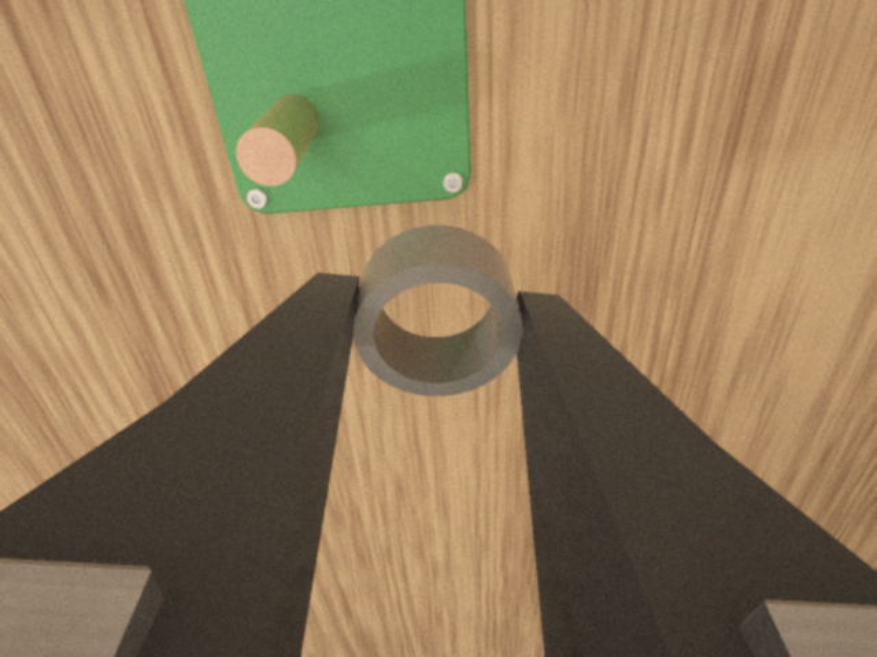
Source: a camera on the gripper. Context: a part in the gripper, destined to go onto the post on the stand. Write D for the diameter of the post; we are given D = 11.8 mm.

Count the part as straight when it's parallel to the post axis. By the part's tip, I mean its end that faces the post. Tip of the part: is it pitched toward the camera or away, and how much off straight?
Toward, 5°
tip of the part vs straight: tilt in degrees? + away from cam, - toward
-5°
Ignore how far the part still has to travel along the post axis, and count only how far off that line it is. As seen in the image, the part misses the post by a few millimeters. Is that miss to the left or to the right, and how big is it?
To the right, 36.6 mm
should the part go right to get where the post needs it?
no
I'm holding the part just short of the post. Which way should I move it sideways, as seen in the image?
Left.
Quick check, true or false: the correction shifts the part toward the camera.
True
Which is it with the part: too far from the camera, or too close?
Too far from the camera, 4.3 mm.
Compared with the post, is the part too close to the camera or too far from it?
Too far
